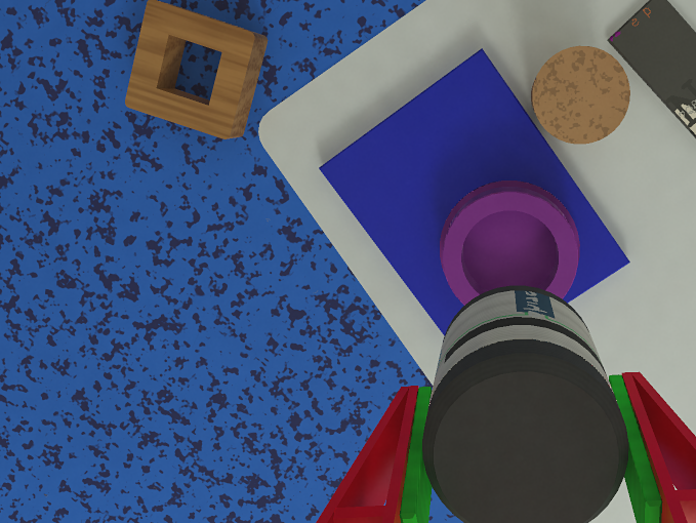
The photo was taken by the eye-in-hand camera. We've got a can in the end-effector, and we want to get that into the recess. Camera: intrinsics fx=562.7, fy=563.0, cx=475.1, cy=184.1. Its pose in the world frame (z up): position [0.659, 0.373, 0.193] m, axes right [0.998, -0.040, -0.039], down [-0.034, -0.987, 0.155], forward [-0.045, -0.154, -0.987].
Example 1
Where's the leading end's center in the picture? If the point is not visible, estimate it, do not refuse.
(517, 354)
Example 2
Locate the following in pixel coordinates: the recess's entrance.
(509, 258)
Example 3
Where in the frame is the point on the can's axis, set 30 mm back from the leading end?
(523, 437)
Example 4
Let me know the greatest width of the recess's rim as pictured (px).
97 px
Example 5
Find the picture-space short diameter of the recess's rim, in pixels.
94 px
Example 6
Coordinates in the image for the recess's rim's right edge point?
(558, 255)
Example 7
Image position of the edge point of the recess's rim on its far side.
(513, 304)
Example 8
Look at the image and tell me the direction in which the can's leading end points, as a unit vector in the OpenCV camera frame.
[0.04, -0.15, 0.99]
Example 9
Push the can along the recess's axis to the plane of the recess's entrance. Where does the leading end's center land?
(509, 256)
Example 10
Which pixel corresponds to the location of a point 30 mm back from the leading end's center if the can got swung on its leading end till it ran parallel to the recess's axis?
(523, 437)
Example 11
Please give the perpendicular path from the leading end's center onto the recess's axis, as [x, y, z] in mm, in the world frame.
[0.0, -0.5, 0.0]
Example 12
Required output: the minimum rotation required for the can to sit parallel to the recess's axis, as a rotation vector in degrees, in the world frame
[0, 0, 0]
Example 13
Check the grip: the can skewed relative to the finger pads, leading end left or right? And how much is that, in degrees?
0°
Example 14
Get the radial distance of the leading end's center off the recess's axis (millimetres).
0.5 mm
